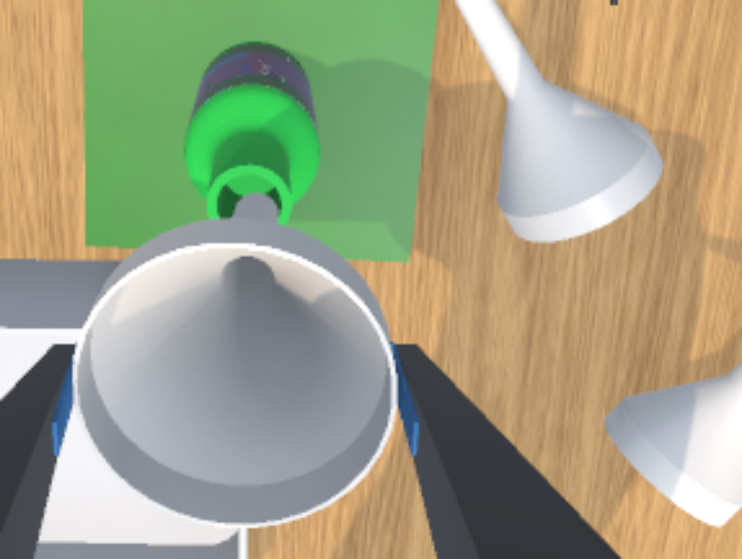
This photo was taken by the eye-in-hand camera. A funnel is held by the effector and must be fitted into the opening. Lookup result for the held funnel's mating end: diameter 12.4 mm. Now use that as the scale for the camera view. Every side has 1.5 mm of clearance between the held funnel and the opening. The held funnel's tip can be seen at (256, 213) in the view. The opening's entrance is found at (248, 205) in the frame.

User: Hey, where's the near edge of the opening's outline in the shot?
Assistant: (250, 174)
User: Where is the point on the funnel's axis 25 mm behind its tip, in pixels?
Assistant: (250, 257)
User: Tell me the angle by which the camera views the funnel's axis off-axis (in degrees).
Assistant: 21
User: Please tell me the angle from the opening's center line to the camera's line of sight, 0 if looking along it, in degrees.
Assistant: 21
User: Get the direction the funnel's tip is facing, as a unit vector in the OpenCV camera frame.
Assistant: [0.07, -0.33, 0.94]
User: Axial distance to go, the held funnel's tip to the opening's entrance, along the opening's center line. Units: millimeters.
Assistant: 5 mm
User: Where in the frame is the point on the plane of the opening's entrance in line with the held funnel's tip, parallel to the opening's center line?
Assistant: (256, 205)
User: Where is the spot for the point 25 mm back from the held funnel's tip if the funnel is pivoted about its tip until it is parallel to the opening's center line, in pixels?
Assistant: (254, 258)
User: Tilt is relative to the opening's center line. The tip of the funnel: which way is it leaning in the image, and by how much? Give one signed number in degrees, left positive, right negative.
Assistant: -2°
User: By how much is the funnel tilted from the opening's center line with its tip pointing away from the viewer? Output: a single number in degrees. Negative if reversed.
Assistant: 0
